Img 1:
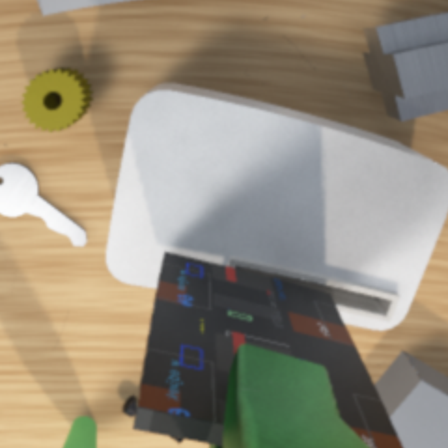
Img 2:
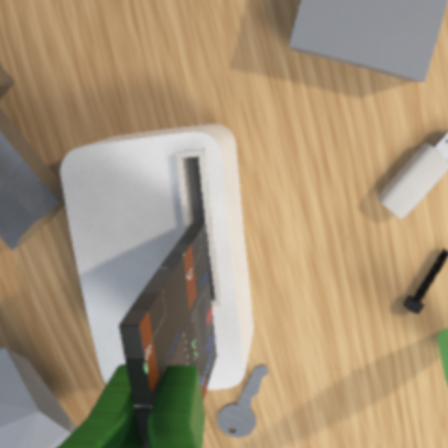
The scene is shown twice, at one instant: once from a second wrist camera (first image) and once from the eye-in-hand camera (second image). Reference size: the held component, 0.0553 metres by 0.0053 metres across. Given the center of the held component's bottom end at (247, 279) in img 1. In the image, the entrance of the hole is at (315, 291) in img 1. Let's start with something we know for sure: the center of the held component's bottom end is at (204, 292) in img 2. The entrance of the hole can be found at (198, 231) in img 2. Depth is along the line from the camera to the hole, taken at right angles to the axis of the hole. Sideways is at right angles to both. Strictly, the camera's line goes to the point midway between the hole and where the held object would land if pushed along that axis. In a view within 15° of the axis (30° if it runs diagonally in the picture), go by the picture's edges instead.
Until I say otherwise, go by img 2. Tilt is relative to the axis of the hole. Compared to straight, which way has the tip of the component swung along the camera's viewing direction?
Toward the camera
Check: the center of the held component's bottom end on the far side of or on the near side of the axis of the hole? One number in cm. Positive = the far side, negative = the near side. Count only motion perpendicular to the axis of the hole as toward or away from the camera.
1.95
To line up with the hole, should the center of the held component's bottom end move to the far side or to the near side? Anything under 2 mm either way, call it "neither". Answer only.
Near side
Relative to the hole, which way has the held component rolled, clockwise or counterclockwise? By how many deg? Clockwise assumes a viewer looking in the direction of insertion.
Clockwise, 3°
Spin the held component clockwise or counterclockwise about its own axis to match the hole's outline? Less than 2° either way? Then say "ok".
Counterclockwise
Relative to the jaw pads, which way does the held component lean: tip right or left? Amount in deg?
Left, 1°
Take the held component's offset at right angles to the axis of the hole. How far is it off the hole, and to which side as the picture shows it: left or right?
13.6 mm to the right
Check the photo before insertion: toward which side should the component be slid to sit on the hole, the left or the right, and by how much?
The left, 13.6 mm
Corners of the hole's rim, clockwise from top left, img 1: (235, 266), (392, 300), (386, 315), (231, 283)
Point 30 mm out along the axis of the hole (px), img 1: (336, 334)
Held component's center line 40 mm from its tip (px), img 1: (258, 337)
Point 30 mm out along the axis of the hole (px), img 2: (181, 255)
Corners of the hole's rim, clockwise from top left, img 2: (181, 158), (198, 156), (215, 300), (200, 301)
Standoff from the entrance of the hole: 0.20 cm
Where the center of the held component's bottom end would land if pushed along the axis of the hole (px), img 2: (205, 291)
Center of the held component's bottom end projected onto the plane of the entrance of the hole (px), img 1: (246, 276)
